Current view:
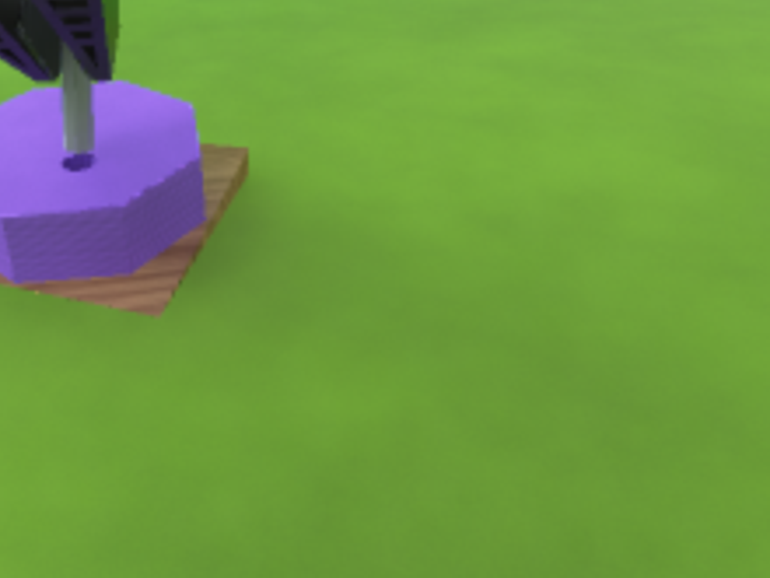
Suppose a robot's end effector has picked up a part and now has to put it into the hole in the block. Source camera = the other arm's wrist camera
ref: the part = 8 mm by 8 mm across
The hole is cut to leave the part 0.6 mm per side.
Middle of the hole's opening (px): (78, 161)
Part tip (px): (79, 147)
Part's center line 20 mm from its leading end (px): (76, 77)
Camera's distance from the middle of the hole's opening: 22.3 cm
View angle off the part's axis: 69°
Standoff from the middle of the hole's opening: 3.8 mm
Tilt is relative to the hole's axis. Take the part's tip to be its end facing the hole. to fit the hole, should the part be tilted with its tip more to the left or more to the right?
right
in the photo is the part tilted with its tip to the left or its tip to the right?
left
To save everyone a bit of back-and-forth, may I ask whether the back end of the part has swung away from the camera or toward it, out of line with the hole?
Away
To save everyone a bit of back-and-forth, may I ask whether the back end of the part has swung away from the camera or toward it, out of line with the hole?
Away
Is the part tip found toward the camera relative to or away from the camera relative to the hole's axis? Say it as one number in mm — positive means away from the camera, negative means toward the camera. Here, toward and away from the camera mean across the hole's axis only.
+1.0
